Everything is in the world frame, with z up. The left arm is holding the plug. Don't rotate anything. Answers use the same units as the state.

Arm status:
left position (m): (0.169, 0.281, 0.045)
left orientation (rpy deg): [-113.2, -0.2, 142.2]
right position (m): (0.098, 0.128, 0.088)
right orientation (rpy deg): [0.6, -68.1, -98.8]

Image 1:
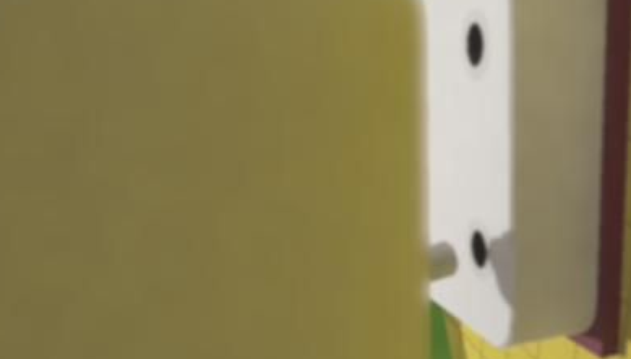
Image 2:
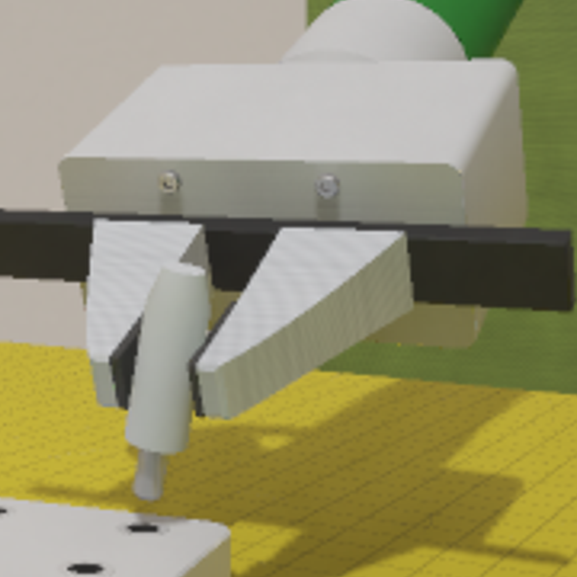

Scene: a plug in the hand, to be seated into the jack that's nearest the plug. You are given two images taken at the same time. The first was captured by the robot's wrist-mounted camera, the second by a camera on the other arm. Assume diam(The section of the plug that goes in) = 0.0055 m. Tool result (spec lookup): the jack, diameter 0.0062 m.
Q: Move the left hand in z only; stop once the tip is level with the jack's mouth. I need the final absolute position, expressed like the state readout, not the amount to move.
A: (0.169, 0.281, 0.040)

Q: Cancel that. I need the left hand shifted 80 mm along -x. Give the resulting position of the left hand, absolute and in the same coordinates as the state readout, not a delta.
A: (0.089, 0.281, 0.045)
